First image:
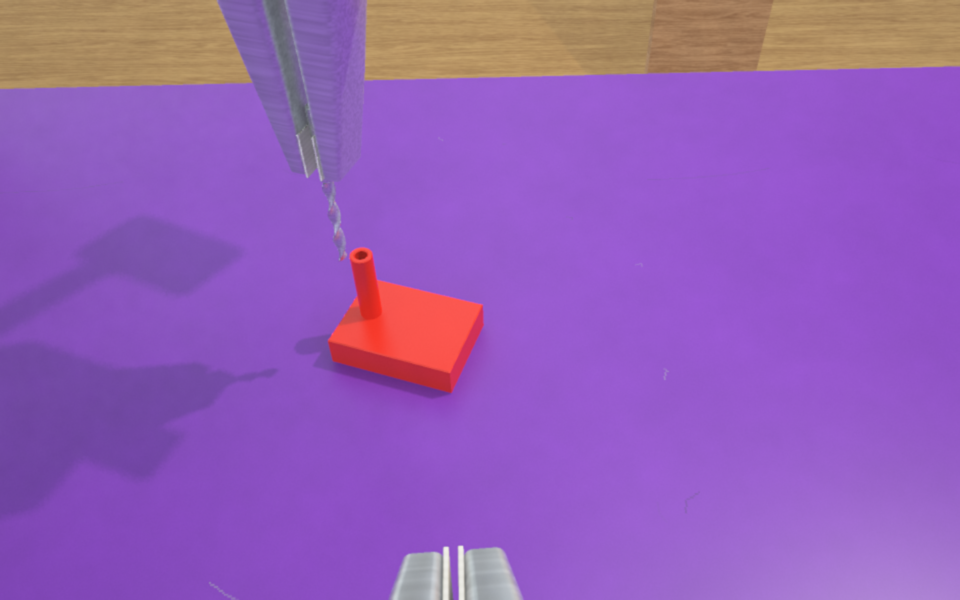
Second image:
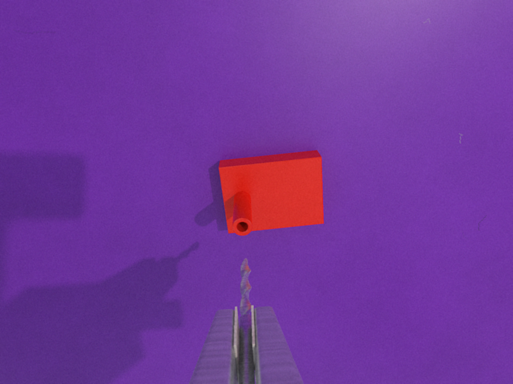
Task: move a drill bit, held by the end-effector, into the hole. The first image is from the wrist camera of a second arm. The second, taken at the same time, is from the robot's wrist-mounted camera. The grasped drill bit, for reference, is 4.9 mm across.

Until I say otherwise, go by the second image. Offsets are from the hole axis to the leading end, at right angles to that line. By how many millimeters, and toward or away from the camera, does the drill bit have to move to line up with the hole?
13 mm toward the camera.
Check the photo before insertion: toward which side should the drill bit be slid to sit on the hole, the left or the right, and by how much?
The left, 1 mm
